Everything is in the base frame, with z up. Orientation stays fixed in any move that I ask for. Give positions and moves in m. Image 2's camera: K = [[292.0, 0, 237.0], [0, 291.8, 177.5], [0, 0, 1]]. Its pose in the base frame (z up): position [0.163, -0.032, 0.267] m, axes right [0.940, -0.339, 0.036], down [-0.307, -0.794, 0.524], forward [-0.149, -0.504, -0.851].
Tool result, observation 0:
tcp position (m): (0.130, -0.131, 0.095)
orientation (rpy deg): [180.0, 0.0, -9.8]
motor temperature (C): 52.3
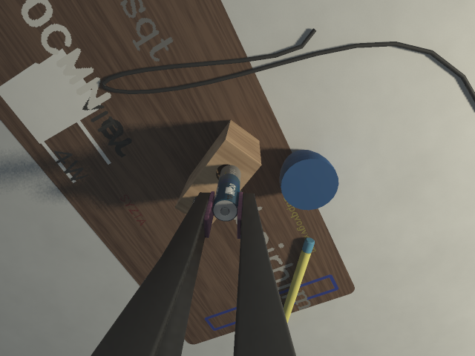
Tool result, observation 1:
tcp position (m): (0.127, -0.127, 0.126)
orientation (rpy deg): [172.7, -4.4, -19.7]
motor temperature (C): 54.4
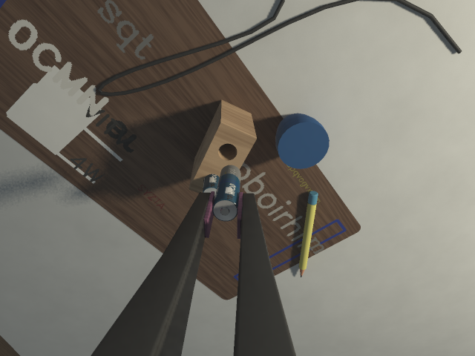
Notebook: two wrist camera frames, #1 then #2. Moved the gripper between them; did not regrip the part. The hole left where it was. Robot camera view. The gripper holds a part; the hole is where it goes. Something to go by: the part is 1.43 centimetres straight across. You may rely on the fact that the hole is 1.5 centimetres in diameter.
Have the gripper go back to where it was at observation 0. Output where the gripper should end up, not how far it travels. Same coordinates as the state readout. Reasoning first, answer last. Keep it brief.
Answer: Now at (0.127, -0.127, 0.126)
Move by (0.003, -0.004, -0.031)
x: 0.127 + 0.003 = 0.130
y: -0.127 - 0.004 = -0.131
z: 0.126 - 0.031 = 0.095
So: (0.130, -0.131, 0.095)
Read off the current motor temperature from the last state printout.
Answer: 54.4 C
